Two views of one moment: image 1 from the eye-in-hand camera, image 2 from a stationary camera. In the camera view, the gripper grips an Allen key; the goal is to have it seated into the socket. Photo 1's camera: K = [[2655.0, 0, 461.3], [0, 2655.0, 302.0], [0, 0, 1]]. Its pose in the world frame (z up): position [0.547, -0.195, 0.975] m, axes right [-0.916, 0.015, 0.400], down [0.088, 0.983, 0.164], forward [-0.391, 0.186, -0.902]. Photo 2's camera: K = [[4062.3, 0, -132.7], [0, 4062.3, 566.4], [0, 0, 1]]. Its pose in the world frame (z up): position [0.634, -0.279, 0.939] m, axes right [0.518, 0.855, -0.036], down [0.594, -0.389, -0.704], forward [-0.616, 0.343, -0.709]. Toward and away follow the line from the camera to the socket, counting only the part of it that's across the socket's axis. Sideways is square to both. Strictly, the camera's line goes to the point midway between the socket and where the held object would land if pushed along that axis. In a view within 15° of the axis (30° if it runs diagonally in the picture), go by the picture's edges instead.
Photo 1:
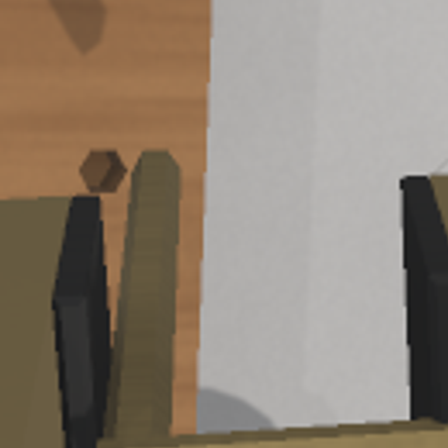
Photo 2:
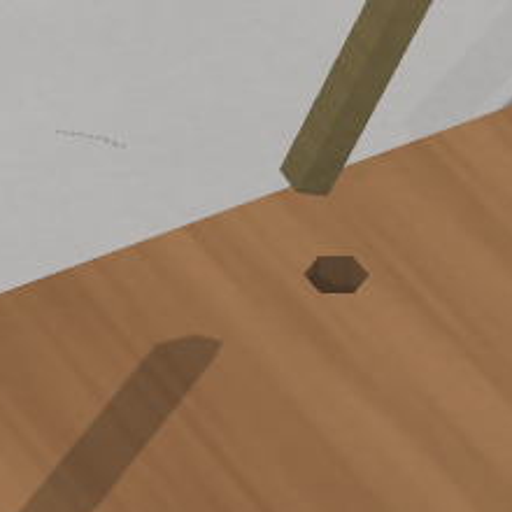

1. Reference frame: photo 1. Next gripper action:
Swing the Allen key's rear end 14° up in the image and 14° away from the camera, pivoting on its tip. Turn it 7° clockwise, as seen from its rear end. Move the Allen key 0.0016 m down in the image and 0.0018 m towards the camera. Then slide it straight in.
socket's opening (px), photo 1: (103, 171)
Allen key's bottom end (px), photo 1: (156, 170)
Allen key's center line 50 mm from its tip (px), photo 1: (140, 392)
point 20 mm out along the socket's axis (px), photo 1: (184, 206)
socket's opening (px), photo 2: (336, 274)
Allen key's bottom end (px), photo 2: (307, 175)
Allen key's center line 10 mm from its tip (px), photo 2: (364, 66)
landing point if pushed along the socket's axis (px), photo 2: (303, 257)
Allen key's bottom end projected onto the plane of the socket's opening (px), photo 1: (132, 160)

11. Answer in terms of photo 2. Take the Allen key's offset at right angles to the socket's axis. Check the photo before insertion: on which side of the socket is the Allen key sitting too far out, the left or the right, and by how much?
The left, 2.0 mm
